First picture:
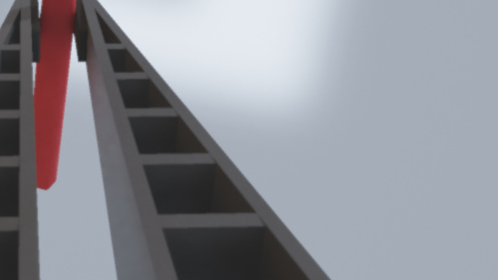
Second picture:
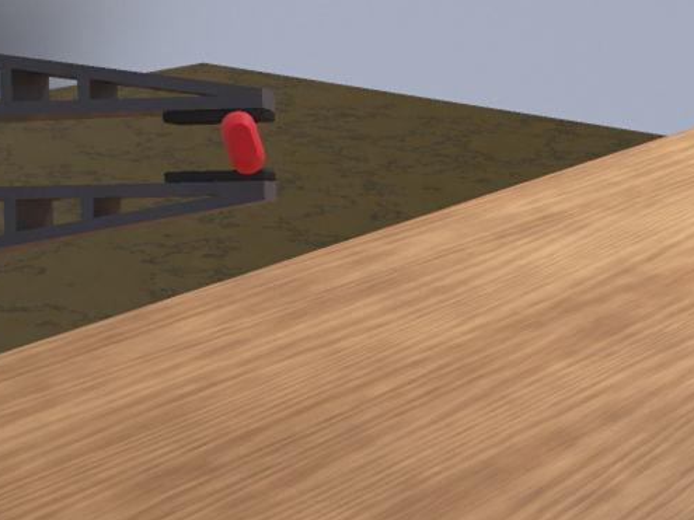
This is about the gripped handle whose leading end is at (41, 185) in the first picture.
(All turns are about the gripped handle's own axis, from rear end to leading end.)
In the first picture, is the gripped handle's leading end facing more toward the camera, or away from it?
away
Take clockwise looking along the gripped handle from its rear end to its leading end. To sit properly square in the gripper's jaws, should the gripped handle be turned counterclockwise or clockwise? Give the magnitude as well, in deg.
counterclockwise, 17.0°
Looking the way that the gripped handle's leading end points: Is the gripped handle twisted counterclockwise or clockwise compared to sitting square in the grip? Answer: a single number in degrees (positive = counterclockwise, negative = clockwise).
-17.0
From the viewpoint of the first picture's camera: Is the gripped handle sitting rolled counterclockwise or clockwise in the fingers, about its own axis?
clockwise
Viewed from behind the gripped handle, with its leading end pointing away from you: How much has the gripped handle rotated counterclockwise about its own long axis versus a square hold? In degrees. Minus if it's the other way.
-17.0
